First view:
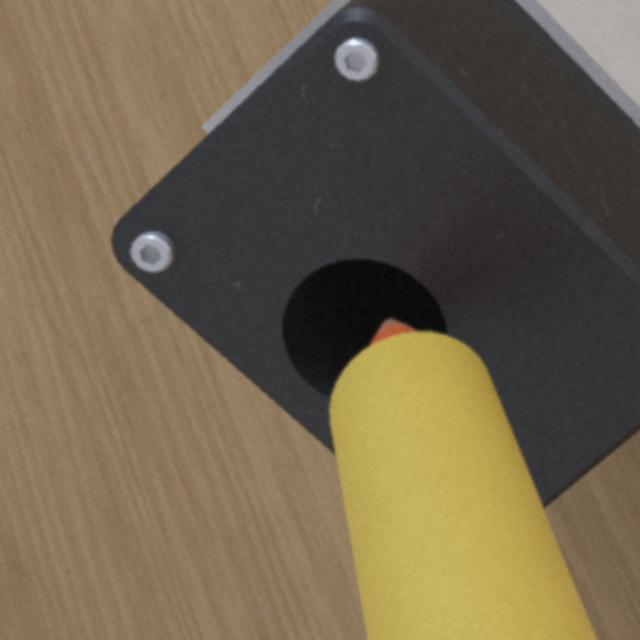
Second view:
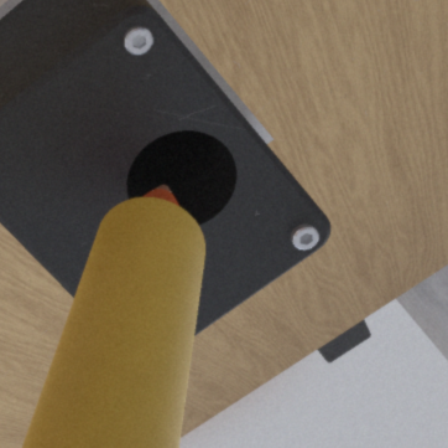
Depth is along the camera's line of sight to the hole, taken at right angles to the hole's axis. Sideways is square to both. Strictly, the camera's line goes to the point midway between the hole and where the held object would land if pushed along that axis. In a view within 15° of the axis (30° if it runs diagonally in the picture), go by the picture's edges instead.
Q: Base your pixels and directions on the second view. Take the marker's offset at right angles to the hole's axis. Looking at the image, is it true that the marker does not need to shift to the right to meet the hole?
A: No

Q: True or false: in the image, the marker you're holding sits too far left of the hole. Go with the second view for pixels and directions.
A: True

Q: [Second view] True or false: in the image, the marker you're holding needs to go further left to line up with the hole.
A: False

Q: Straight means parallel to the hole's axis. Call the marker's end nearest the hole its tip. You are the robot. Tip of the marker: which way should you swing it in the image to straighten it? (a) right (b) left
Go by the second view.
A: b

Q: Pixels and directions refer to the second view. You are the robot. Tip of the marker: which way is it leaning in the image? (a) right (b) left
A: a

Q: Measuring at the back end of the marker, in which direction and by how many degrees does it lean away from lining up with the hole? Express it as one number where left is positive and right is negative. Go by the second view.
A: +17°
